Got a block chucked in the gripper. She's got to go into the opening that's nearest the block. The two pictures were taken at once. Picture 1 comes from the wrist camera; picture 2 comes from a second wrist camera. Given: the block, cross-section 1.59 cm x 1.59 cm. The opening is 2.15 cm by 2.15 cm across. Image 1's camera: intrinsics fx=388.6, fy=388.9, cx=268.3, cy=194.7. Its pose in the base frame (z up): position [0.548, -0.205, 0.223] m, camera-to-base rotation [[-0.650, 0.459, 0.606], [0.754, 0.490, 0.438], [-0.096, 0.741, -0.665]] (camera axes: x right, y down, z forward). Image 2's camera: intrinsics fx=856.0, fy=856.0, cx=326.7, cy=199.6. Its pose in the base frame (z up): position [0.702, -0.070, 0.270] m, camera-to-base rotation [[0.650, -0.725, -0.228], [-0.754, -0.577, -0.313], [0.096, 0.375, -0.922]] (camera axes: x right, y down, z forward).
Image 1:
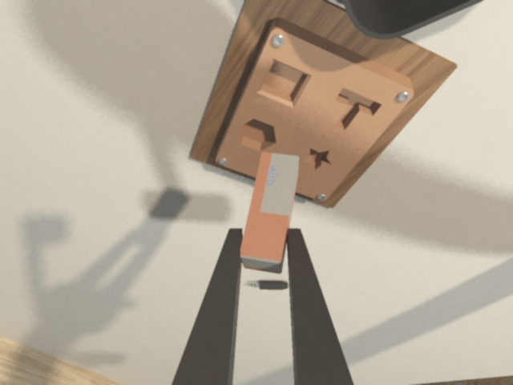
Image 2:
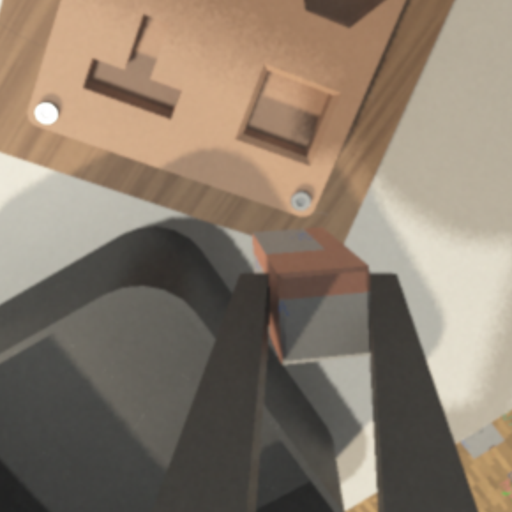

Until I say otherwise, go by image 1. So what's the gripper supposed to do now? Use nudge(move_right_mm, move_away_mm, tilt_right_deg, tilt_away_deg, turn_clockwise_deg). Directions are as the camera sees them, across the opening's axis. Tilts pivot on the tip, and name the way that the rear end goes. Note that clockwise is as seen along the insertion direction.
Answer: nudge(-3.4, 11.1, 4, -16, 23)

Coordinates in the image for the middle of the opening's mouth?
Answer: (283, 84)

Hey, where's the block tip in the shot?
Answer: (281, 162)

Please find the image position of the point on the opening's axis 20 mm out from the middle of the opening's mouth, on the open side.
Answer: (281, 103)

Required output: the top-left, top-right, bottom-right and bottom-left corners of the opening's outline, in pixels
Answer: (274, 62), (307, 76), (292, 104), (260, 91)

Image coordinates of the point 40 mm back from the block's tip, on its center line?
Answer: (264, 247)

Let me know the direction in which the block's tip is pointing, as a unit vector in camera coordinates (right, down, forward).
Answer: [0.18, -0.88, 0.44]

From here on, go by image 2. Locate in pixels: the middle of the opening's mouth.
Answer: (288, 116)

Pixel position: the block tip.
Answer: (289, 264)

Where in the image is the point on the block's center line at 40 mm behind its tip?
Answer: (319, 305)

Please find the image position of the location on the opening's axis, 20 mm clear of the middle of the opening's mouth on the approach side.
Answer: (291, 136)

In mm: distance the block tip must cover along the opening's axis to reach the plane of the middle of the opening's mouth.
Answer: 79.6 mm

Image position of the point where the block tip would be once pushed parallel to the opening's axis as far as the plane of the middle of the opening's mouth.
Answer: (275, 150)

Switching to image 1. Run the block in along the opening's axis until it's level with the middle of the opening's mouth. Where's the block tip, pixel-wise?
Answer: (291, 68)

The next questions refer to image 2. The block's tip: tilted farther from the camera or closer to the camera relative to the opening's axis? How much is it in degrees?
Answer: Farther, 14.7°
